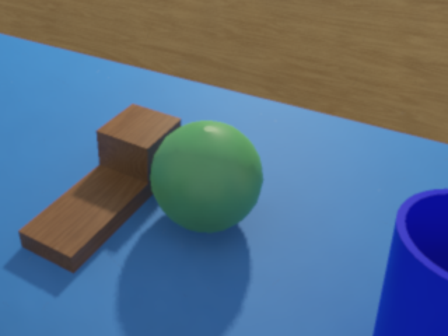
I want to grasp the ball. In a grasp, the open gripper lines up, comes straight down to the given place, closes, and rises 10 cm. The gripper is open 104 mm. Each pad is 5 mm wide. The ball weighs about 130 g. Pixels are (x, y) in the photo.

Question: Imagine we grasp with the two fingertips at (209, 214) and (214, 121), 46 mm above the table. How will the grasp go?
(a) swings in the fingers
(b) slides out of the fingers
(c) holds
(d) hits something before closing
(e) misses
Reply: c
